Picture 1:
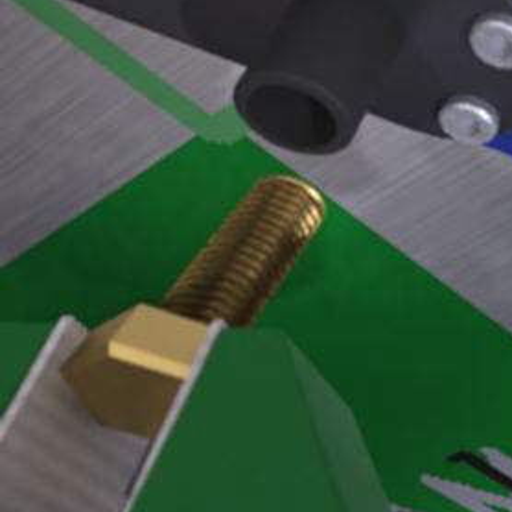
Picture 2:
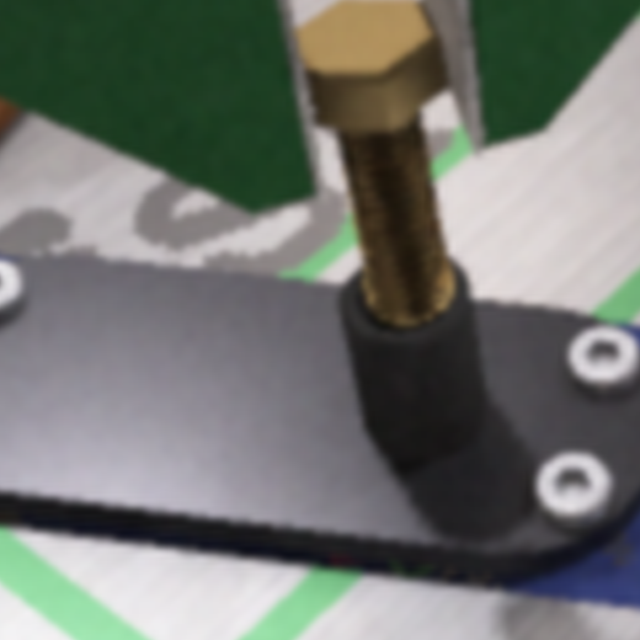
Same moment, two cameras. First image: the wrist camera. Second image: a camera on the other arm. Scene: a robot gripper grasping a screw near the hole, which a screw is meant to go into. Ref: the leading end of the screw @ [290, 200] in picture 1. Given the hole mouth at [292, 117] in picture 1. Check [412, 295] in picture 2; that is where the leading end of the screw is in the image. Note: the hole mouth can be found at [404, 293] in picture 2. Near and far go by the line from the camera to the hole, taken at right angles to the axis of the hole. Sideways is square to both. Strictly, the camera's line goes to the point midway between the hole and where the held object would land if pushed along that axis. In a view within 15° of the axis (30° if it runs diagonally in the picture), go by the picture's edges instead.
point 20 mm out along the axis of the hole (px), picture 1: [182, 302]
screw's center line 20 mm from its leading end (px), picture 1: [162, 375]
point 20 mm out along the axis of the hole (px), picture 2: [369, 99]
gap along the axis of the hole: 5.2 mm
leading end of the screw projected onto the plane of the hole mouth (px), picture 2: [420, 343]
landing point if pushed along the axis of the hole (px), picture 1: [313, 158]

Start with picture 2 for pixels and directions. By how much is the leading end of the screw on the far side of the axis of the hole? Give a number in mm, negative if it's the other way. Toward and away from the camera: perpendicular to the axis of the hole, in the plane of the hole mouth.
-4.8

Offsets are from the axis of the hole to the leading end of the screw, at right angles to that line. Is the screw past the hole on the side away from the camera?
No

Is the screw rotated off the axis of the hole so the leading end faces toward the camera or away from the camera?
toward

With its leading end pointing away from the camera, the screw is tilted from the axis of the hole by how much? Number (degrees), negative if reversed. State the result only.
-8.4

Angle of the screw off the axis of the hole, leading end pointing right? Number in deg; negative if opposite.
0.7

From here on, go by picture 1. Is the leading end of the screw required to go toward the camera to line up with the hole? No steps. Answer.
yes

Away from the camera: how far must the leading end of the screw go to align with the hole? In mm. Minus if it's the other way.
-3.9
